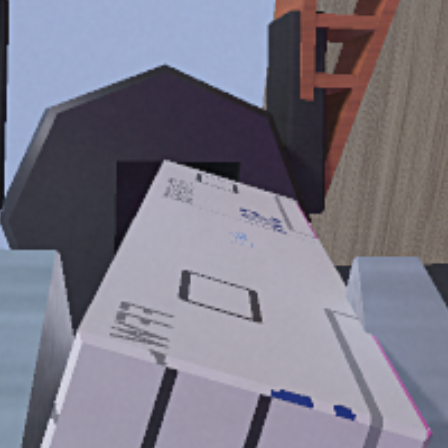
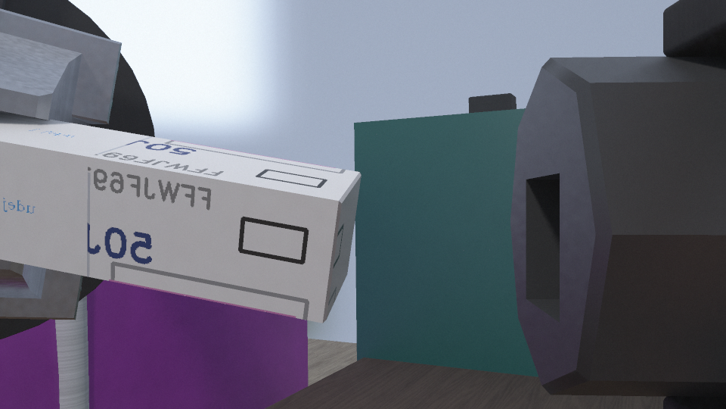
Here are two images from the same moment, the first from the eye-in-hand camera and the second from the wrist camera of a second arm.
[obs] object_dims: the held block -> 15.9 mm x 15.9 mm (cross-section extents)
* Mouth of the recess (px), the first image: (177, 224)
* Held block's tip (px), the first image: (209, 245)
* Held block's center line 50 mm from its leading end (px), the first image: (206, 362)
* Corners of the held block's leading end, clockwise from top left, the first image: (164, 159), (295, 199), (254, 329), (123, 290)
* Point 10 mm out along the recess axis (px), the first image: (188, 231)
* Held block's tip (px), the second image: (344, 243)
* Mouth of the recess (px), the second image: (540, 243)
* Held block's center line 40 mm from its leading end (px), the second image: (65, 191)
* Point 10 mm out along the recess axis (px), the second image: (463, 242)
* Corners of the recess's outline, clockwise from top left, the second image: (526, 179), (559, 173), (559, 322), (526, 299)
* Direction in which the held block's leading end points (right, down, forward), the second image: [0.98, 0.17, -0.10]
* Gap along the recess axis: 2.6 cm
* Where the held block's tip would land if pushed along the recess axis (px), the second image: (540, 243)
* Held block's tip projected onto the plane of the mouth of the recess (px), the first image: (178, 224)

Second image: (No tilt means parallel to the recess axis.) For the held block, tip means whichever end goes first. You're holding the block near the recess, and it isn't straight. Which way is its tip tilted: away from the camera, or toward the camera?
toward

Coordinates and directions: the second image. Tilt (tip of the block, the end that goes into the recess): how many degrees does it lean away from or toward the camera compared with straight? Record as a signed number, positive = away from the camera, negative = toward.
-3°

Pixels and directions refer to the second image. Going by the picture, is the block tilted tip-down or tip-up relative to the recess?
tip-down

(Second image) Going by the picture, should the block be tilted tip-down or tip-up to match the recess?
tip-up

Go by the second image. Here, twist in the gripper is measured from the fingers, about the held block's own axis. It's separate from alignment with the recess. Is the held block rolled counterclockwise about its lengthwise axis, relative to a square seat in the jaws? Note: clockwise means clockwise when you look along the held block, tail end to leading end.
No

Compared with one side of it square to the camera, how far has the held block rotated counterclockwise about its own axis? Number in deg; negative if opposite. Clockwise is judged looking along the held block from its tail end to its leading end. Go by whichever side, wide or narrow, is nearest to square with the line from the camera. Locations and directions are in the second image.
-20

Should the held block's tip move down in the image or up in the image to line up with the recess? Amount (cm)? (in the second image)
0.0 cm

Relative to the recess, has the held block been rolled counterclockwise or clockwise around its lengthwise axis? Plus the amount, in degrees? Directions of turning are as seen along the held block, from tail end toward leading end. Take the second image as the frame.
Clockwise, 16 deg

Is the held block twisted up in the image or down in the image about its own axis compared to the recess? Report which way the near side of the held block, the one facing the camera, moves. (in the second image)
Down

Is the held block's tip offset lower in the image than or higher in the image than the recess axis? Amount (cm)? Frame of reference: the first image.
0.0 cm
